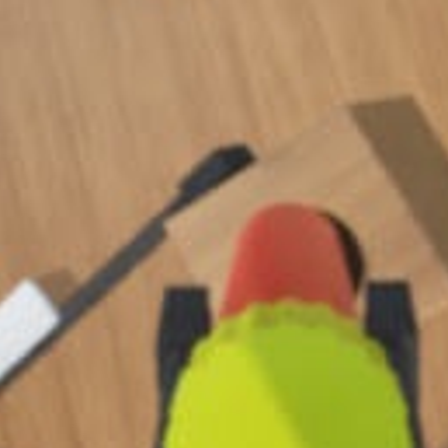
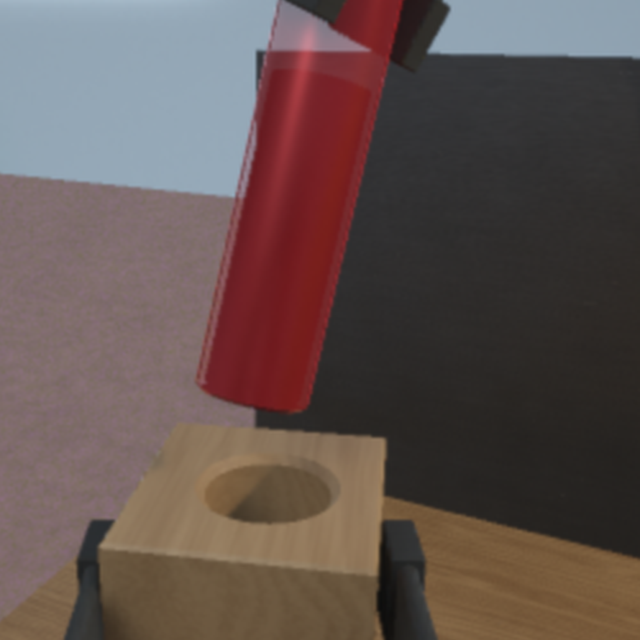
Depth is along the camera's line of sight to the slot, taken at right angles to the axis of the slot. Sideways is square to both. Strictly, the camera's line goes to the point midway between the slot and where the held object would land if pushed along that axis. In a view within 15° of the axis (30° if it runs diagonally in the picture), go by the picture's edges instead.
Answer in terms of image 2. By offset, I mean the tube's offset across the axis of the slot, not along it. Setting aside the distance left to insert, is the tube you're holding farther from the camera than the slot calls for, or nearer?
Farther
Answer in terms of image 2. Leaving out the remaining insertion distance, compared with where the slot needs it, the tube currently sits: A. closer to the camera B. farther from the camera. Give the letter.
B
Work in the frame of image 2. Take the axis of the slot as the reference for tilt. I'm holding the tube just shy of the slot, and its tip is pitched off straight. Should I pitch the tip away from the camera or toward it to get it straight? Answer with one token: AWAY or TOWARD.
AWAY
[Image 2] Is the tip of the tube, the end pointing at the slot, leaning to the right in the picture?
No
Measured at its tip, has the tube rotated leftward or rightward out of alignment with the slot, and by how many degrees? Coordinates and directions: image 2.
Leftward, 12°
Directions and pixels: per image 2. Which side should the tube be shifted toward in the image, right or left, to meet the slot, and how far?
Right, 4 mm
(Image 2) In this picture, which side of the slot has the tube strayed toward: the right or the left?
It has strayed toward the left.
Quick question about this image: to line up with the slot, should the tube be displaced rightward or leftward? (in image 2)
It should be displaced rightward.
